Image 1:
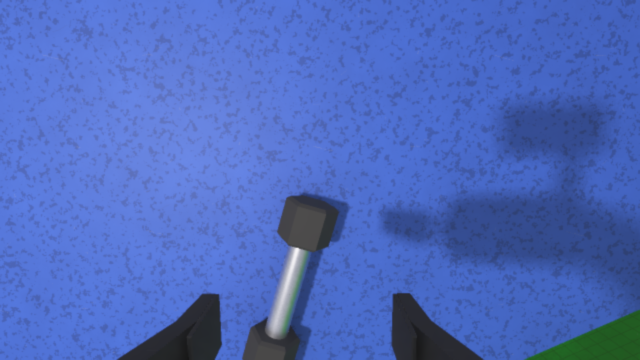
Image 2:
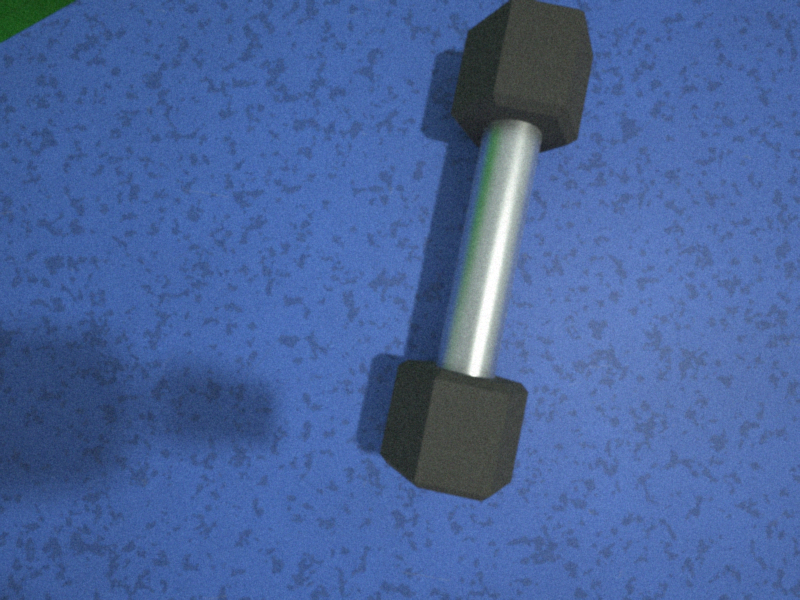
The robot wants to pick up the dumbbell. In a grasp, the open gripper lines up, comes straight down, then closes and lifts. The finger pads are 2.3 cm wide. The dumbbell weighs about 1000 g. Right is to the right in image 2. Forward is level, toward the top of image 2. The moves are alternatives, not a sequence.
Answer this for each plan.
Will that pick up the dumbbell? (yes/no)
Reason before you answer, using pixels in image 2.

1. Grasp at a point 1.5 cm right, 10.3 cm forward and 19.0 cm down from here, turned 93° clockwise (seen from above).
Open fingertips: (468, 114) and (474, 279)
Their height above the table: 1.7 cm
Way in: a finger hits the dumbbell at (496, 76).
Answer: no

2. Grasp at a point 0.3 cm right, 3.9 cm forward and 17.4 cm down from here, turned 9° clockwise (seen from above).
Open fingertips: (355, 340) and (539, 356)
Their height above the table: 3.3 cm
Way in: clear.
The fingers overlap it by 1.4 cm from their tips.
They meet a corner or a slope.
That's too steep for friction to hold.
Answer: no
